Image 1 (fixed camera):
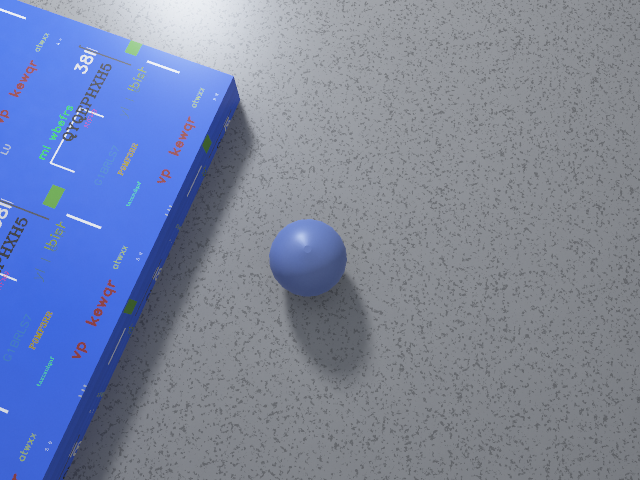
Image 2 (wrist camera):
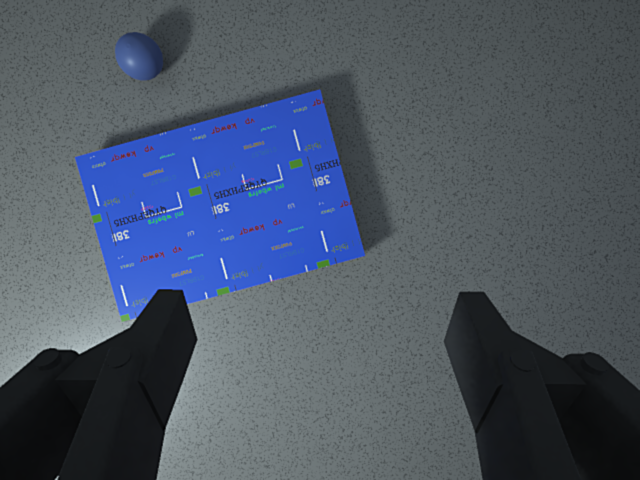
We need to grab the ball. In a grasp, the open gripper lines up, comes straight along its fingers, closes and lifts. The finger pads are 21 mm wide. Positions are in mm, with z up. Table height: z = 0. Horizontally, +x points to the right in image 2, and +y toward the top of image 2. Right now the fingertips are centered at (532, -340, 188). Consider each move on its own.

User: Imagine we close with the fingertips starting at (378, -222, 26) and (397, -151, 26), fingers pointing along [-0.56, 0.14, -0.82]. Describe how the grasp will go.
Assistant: It's held firmly, and lifts cleanly.

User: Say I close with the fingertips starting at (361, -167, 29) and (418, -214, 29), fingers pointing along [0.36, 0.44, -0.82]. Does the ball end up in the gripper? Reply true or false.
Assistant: false

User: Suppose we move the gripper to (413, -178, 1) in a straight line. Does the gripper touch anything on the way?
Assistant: Yes.

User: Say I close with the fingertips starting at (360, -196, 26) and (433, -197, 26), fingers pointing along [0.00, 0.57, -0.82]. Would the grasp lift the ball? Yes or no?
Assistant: No

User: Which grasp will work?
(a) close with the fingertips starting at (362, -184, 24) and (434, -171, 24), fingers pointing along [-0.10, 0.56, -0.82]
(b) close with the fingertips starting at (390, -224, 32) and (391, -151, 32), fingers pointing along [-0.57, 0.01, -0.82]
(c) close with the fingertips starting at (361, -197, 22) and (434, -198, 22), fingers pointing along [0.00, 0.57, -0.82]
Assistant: (a)

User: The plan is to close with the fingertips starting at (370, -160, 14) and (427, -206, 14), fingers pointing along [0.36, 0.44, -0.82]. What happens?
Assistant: It's held firmly, and lifts cleanly.

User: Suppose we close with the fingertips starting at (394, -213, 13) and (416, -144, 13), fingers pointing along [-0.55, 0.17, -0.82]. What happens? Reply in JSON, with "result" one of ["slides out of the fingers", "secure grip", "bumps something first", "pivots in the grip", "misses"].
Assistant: {"result": "secure grip"}

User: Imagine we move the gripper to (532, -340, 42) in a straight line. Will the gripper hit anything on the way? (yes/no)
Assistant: no

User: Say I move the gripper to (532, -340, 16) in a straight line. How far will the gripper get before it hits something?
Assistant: About 161 mm
